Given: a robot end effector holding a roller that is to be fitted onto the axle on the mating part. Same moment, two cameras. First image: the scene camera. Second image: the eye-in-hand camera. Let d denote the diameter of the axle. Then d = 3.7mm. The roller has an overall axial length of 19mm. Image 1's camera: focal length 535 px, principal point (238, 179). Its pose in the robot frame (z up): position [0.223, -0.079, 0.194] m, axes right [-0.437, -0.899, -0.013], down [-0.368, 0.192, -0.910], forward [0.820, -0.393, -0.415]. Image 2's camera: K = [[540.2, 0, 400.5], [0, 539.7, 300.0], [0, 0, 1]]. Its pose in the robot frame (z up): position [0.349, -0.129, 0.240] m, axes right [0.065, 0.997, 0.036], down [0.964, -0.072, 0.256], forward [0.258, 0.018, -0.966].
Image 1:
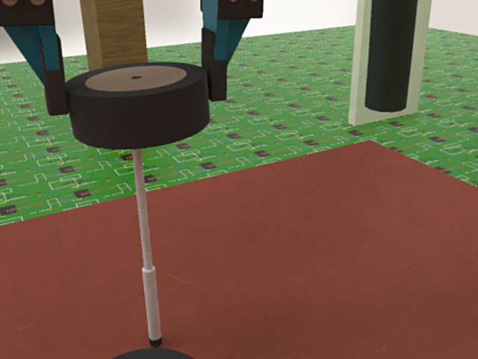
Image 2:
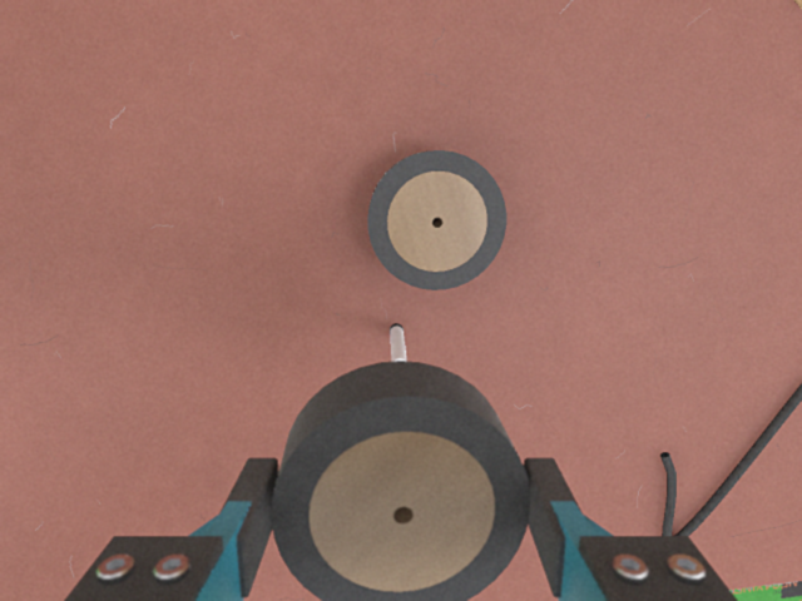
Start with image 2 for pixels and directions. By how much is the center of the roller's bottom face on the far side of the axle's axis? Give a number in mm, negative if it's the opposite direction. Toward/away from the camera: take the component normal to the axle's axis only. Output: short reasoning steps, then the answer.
Image 2: leading end at (396, 463), axle at (407, 448)
Image 1: leading end at (142, 125), axle at (136, 149)
Let g be the gap along the axis, d the offset away from image 2's camera, and s the offset to the right in image 2
s ≈ -2.8 mm
In image 2 it looks 3.1 mm out along the axis: 0.5 g + 0.86 d + 0.02 s = 3.1
In image 1 it looks 9.0 mm out along the axis: 0.94 g + 0.34 d - 0.09 s = 9.0
Solving: g = 10.1 mm, d = -2.2 mm
So: -2.2

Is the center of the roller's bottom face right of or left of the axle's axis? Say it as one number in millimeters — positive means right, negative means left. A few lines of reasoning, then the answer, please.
Leading end at (396, 463), axle at (407, 448)
Gap along the axis ≈ 10.2 mm
Pushed straight on, it lands at (395, 441)
Its miss has a component of 11.1 px left
Scale that way ≈ 3.93 px/mm
Offset = 11.1 / 3.93 = 2.8 mm
So: -2.8

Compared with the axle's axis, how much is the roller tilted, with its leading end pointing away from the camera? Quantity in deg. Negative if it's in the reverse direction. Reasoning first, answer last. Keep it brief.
If it were straight, the roller would be seen about 32° from end-on
It's seen about 33° from end-on
Its back end leans 33 - 32 = 1° away from the camera, so its leading end points towards the camera
So: -1

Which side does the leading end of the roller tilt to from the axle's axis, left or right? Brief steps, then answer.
Leading end at (396, 463)
10 mm back along its center line: (399, 488)
If it were straight, that would be at (398, 488)
The difference has a component of 1.8 px right
At about 4.59 px/mm, that's 1.8 / 4.59 = 0.4 mm
Its back end leans asin(0.4 / 10) = 2° that way, so its leading end points left
So: Left

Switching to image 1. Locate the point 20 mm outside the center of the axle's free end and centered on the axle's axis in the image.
(131, 100)

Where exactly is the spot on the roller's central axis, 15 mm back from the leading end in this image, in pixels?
(137, 87)

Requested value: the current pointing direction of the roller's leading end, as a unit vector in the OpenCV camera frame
[0.05, 0.91, 0.42]

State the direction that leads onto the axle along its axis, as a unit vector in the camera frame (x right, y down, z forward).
[0.01, 0.91, 0.42]

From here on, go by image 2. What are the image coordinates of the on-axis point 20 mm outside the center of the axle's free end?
(411, 495)

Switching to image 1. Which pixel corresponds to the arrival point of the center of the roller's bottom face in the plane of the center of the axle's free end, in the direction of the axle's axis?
(145, 149)
